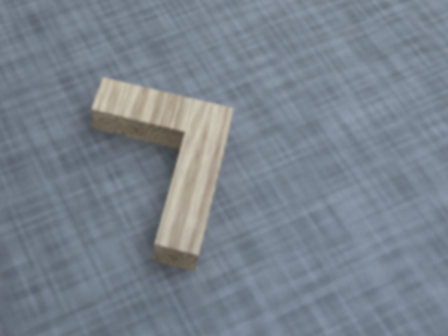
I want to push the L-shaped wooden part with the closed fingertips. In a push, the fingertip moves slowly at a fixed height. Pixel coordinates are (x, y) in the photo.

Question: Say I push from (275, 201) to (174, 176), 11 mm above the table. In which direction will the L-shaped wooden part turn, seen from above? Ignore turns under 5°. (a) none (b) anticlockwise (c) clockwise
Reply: c
